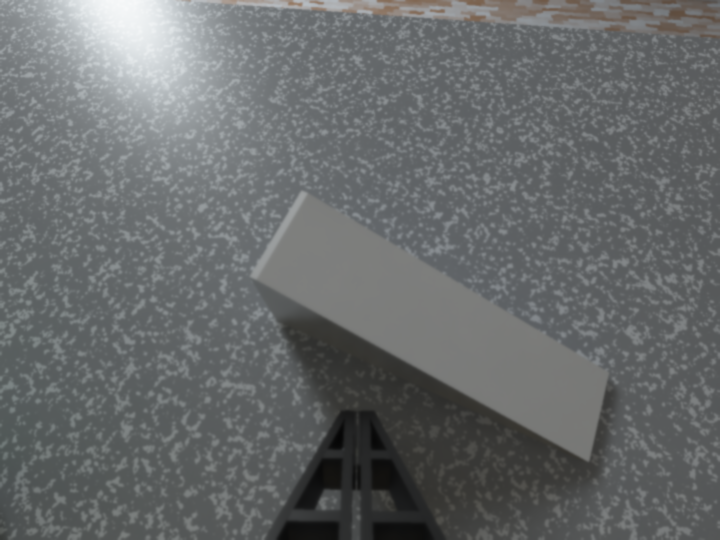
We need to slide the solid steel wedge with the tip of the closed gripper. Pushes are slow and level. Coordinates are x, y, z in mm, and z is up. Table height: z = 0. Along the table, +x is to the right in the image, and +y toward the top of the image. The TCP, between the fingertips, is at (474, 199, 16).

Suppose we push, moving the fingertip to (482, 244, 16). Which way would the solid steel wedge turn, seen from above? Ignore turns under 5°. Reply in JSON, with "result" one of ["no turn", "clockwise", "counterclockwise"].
{"result": "clockwise"}

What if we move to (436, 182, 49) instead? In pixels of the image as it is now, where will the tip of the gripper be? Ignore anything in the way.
(161, 501)

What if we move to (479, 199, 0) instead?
(373, 426)

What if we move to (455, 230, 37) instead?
(285, 292)

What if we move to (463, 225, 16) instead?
(321, 329)
